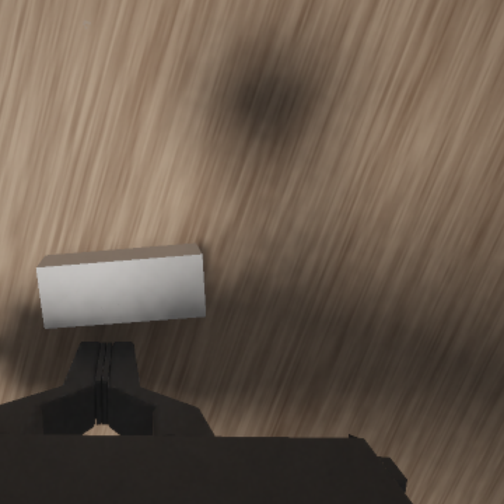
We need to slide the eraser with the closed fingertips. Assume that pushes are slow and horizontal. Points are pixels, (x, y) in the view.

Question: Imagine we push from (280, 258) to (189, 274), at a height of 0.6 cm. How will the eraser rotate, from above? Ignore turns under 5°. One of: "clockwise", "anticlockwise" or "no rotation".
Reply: no rotation
